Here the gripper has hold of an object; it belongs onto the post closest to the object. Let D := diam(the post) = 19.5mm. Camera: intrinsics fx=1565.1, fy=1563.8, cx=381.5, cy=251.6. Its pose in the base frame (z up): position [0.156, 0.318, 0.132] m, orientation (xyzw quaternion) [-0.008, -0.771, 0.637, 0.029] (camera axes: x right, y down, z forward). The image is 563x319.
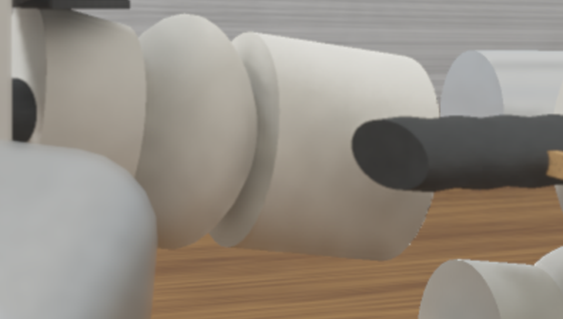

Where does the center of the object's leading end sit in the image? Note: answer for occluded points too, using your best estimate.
(391, 159)
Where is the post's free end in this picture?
(470, 117)
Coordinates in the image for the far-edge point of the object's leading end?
(346, 158)
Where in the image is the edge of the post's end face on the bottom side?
(472, 183)
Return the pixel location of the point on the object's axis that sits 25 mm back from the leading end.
(225, 138)
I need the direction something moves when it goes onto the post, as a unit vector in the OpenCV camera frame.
[0.90, -0.05, 0.43]
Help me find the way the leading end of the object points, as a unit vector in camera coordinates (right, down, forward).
[0.89, 0.08, 0.46]
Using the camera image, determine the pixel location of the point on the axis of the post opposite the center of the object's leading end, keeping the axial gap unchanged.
(377, 118)
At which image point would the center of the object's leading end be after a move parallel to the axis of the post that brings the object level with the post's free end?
(485, 156)
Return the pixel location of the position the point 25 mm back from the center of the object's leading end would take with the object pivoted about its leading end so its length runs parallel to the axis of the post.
(223, 163)
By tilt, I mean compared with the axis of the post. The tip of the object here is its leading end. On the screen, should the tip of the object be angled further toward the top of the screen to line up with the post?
Yes
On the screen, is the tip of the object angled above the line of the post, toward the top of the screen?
No
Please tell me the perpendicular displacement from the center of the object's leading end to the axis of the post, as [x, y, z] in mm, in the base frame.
[1.9, -4.6, 5.2]
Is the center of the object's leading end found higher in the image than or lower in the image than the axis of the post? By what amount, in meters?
0.006 m lower
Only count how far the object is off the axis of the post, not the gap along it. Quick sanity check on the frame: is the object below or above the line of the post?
Below
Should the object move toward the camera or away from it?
away
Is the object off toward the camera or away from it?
toward
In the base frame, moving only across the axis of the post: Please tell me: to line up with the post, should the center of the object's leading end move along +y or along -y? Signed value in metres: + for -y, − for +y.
0.005
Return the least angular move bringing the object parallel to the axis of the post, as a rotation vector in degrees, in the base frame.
[-3, 7, 0]
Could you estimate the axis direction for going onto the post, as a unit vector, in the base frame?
[-0.92, -0.39, 0.00]
